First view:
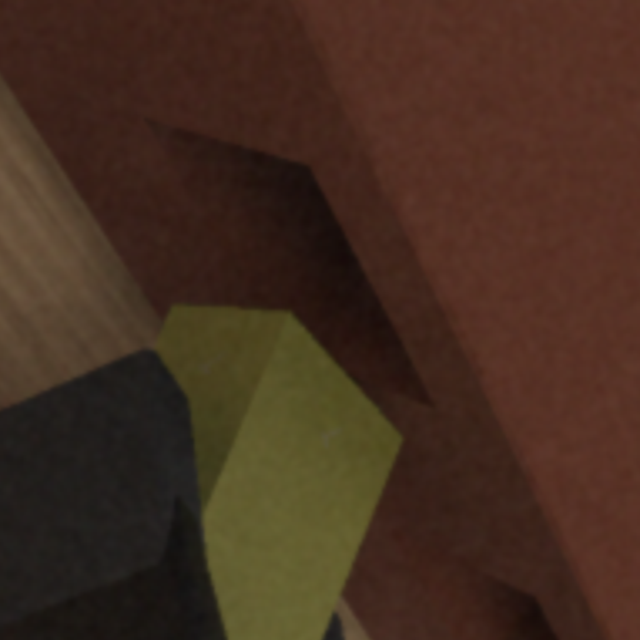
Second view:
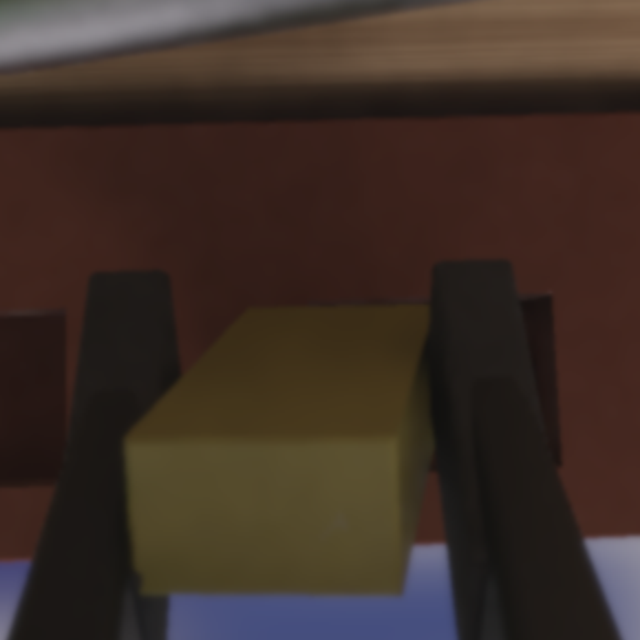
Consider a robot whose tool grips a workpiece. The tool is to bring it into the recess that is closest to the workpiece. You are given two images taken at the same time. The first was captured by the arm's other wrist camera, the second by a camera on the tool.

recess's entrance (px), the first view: (293, 266)
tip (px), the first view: (292, 368)
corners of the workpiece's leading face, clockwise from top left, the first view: (174, 300), (291, 308), (404, 433), (292, 420)
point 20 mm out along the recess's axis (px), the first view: (81, 503)
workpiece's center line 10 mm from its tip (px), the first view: (234, 503)
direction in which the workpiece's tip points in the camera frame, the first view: [0.40, -0.89, 0.21]
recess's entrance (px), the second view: (434, 383)
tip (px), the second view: (344, 360)
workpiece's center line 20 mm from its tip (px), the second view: (307, 430)
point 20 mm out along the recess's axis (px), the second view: (464, 383)
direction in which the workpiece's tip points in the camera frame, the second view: [0.13, -0.08, 0.99]
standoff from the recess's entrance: 3 mm
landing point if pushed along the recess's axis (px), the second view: (342, 360)
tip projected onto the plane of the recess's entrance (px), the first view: (316, 340)
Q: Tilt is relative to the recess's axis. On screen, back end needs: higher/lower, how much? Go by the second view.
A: Higher, 15°
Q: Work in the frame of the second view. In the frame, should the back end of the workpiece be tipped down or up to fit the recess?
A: up
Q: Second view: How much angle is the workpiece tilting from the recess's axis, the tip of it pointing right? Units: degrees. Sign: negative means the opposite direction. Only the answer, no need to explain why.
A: 10
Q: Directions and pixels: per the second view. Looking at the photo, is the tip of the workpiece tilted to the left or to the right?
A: To the right.
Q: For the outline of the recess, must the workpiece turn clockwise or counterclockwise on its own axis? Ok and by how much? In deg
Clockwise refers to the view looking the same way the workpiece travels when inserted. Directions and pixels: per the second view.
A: 0°
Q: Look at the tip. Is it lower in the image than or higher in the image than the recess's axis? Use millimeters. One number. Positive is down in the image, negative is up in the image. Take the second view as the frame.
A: -2
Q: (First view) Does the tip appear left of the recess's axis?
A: no
